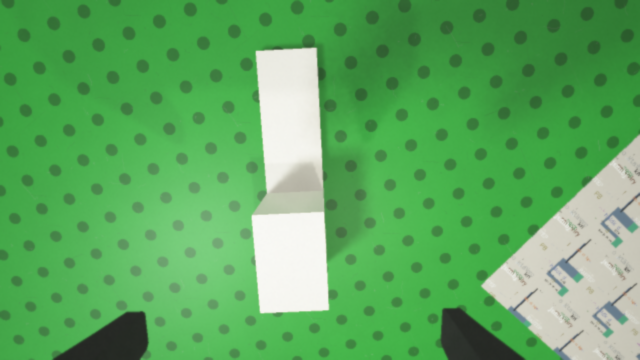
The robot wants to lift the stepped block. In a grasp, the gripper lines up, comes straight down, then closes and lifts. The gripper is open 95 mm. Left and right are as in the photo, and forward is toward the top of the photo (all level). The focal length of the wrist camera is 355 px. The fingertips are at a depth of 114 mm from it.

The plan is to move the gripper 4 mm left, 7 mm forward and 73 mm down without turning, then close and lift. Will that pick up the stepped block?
No.

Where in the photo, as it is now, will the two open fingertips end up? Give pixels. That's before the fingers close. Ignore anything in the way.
[206, 232] and [388, 230]

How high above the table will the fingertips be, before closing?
67 mm

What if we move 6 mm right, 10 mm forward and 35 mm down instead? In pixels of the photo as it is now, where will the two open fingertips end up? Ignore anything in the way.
[200, 256] and [429, 253]
